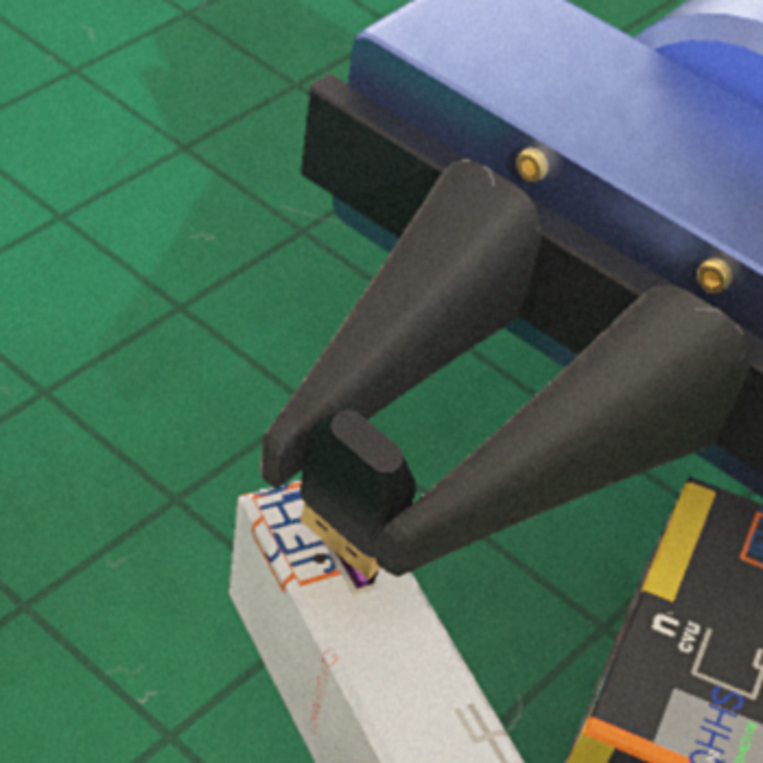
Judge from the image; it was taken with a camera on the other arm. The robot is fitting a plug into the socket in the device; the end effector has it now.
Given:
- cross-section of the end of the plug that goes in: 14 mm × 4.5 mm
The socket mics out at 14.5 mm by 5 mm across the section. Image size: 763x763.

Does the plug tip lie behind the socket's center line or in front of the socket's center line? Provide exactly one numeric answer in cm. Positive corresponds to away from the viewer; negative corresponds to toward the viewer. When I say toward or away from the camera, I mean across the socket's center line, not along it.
-0.09
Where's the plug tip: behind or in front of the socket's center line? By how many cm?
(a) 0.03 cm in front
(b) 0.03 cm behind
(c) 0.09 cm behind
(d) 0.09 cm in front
d
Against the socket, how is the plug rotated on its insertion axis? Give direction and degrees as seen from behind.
Anticlockwise 24°
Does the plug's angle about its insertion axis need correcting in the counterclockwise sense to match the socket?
No.
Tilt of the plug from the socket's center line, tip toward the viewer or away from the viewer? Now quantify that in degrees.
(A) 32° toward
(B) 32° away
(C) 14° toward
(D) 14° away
D
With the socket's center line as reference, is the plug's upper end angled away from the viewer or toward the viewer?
Toward
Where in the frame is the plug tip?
(343, 541)
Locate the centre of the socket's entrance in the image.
(350, 550)
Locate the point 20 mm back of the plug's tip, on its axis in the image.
(358, 478)
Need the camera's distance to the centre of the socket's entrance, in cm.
22.6 cm
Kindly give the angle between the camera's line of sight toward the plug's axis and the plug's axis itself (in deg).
27
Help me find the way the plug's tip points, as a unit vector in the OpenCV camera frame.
[-0.06, 0.32, 0.95]
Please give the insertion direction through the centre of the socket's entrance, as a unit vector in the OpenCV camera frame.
[-0.09, 0.53, 0.84]
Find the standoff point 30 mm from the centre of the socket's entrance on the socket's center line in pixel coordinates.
(378, 411)
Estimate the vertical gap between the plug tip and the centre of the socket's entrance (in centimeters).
0.27
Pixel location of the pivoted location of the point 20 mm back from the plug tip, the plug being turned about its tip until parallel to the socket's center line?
(361, 450)
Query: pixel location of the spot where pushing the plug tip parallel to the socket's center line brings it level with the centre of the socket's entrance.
(341, 552)
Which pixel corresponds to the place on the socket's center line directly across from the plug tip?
(353, 538)
